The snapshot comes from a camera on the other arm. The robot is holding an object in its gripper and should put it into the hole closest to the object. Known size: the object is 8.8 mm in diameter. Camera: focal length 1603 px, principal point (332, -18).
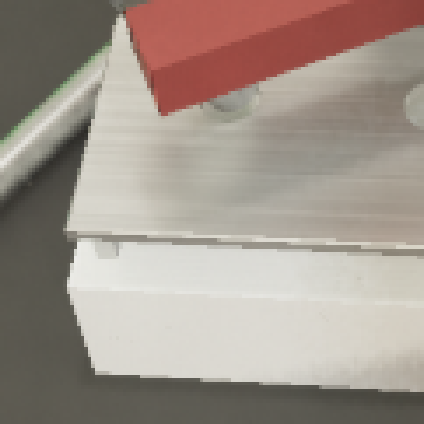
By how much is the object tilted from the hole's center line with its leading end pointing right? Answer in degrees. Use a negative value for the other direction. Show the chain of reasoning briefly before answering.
Leading end at (232, 85)
10 mm back along its center line: (203, 54)
If it were straight, that would be at (225, 42)
The difference has a component of 23.3 px left
At about 6.93 px/mm, that's 23.3 / 6.93 = 3.4 mm
Its rear end leans asin(3.4 / 10) = 20° that way, so its leading end points right
Answer: 20

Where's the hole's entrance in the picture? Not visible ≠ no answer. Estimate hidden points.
(229, 97)

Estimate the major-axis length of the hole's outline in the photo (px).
62

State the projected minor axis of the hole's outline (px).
48

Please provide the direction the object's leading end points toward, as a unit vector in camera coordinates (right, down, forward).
[0.36, 0.49, 0.79]

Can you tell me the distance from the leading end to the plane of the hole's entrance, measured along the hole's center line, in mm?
1.7

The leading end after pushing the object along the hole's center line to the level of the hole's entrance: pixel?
(233, 92)
